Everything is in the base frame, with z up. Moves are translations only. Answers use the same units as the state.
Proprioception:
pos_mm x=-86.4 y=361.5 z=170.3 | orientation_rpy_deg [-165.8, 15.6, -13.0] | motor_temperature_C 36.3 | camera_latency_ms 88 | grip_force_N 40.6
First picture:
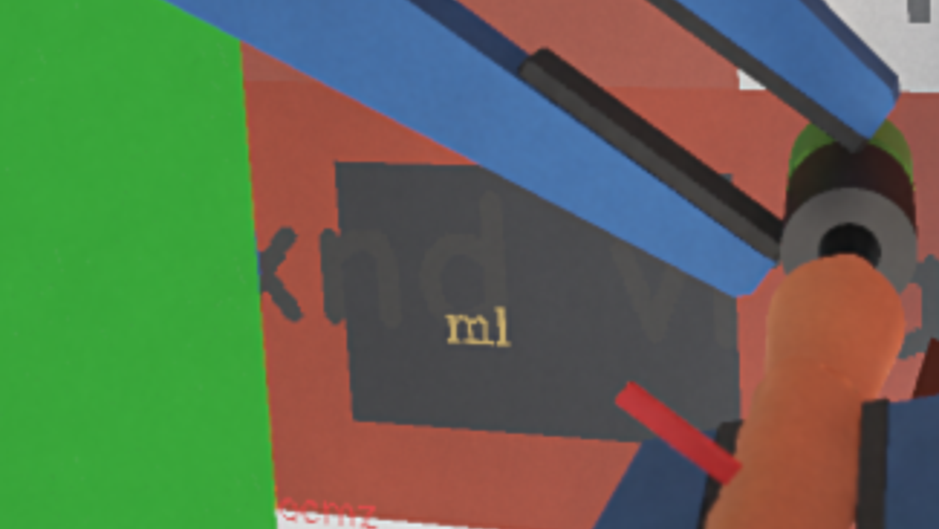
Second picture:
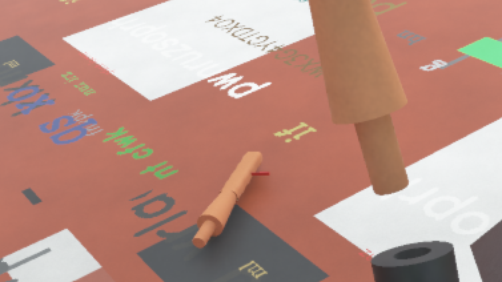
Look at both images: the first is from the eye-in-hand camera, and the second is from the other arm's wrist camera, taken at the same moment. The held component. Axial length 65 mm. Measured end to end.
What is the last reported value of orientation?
[-165.8, 15.6, -13.0]

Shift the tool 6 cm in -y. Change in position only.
x=0.0 y=-60.0 z=0.0
